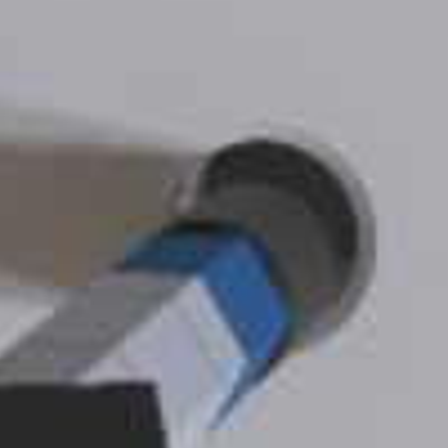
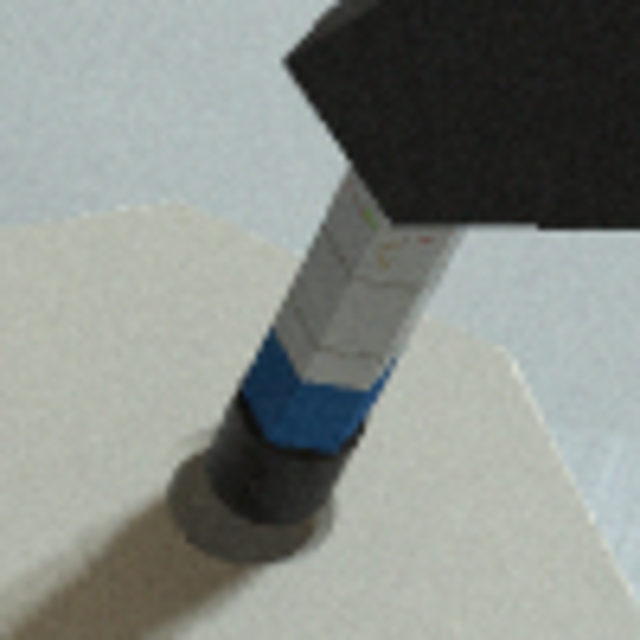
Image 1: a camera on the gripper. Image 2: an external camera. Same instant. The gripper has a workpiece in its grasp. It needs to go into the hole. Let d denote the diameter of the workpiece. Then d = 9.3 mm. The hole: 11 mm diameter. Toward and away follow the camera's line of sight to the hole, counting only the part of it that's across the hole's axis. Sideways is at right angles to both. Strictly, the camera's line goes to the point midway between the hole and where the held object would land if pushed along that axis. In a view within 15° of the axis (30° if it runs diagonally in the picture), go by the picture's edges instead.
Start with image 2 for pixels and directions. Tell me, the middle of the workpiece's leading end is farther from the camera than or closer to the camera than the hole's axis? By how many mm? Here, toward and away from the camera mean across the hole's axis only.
0 mm
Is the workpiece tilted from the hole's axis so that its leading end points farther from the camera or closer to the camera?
Farther
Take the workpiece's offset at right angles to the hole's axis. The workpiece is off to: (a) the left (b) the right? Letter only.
b
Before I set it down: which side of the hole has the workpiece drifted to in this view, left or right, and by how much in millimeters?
Right, 1 millimeter
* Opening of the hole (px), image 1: (259, 240)
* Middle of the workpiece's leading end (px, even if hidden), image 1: (255, 263)
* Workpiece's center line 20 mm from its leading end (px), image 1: (157, 353)
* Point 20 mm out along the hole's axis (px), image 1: (227, 288)
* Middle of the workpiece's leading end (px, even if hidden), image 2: (266, 476)
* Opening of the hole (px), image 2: (245, 495)
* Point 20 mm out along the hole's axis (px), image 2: (315, 318)
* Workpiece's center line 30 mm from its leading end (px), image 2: (372, 268)
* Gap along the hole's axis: 3 mm
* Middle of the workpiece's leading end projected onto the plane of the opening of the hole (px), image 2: (256, 502)
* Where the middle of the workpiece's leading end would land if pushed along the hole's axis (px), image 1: (259, 256)
